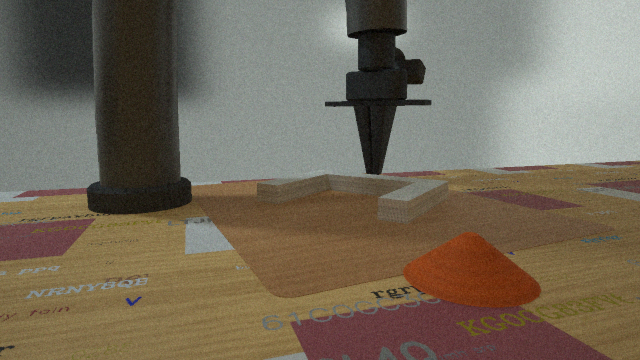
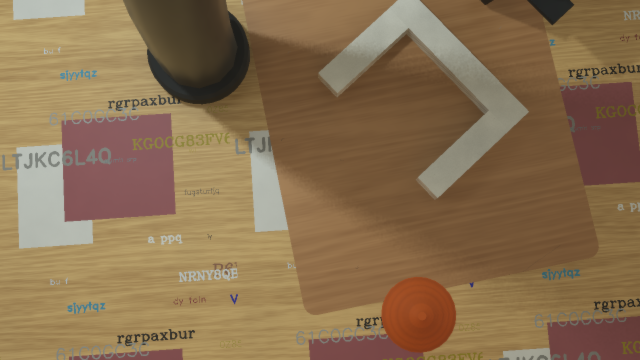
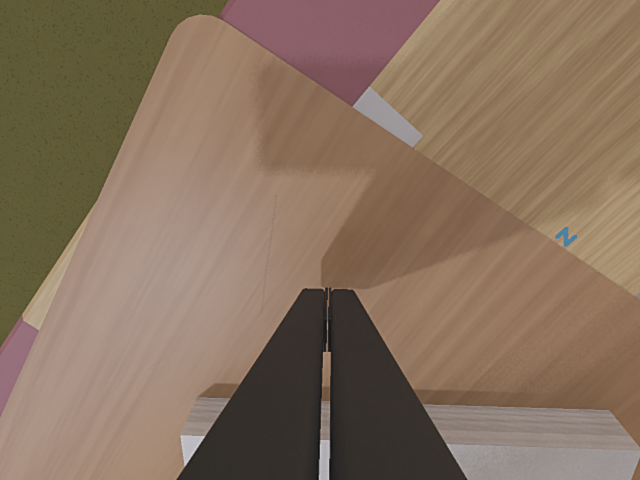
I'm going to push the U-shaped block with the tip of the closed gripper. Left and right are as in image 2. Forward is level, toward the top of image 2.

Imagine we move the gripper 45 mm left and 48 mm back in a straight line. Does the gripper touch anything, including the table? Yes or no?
Yes
